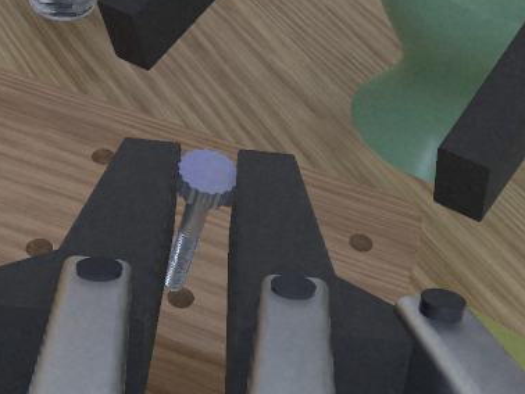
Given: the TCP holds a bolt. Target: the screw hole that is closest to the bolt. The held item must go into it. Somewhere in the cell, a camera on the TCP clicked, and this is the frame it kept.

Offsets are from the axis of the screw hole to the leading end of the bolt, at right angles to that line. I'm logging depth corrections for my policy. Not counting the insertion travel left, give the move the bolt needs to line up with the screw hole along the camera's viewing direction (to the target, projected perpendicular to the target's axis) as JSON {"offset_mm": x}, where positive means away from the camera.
{"offset_mm": 2}
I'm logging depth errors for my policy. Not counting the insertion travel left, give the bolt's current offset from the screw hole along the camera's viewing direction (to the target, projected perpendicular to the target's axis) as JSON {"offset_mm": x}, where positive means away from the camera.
{"offset_mm": -2}
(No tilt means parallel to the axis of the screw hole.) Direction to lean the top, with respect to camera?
Away from the camera.
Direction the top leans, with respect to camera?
Toward the camera.
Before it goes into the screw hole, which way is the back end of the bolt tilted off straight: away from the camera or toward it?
The back end is tilted 2° toward the camera.
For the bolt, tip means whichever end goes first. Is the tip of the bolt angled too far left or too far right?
Too far left
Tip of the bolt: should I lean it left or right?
Right.
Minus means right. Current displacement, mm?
2 mm
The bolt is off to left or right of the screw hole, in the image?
Left
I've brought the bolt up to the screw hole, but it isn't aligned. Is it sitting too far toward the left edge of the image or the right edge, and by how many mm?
The left edge, 2 mm
